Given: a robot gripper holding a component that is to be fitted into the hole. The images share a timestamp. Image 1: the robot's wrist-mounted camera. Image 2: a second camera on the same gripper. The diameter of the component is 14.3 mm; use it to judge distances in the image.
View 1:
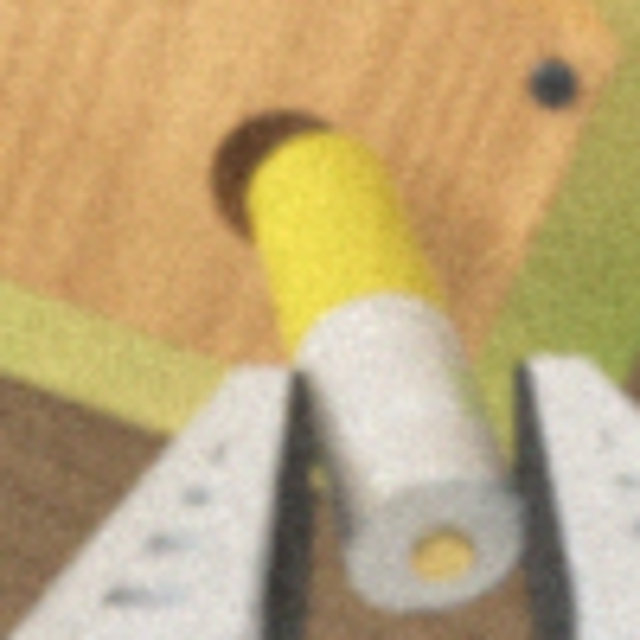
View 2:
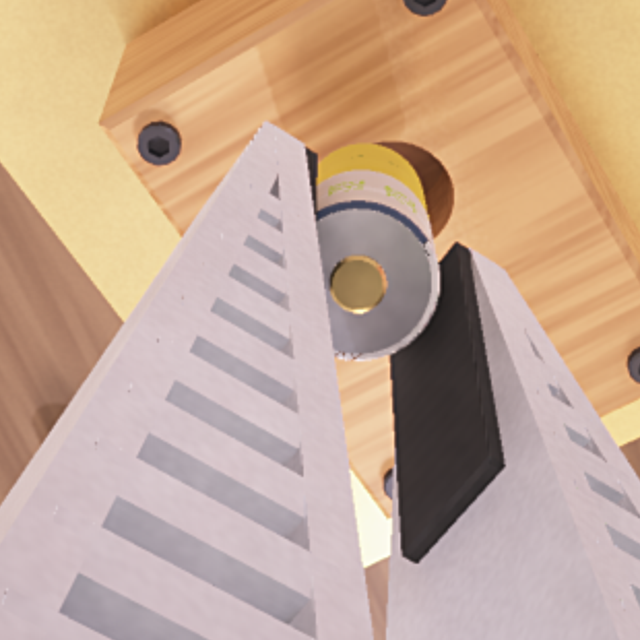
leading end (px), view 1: (321,194)
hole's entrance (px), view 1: (284,181)
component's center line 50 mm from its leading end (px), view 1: (440,549)
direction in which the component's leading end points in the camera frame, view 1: [-0.22, -0.59, 0.78]
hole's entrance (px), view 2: (391,198)
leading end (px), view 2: (364,202)
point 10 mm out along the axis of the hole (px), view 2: (394,236)
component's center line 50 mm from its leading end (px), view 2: (358,282)
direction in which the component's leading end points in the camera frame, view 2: [0.03, -0.15, 0.99]
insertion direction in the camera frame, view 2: [0.00, -0.45, 0.89]
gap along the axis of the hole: 5 mm
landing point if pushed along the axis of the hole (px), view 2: (363,183)
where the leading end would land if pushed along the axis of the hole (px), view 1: (323,178)
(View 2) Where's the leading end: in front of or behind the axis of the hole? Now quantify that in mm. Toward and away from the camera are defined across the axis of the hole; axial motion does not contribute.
in front, 2 mm
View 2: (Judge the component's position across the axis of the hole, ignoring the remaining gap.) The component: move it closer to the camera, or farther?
Farther
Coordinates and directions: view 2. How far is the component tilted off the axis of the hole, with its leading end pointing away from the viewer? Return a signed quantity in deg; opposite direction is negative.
18
